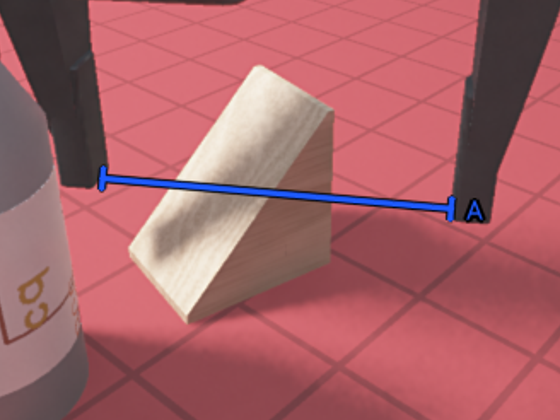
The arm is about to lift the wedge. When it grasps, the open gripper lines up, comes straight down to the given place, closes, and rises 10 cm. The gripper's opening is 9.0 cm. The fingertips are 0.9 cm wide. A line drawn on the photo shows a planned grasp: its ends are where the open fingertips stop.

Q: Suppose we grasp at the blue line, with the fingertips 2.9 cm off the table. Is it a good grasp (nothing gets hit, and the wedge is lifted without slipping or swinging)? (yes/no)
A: no
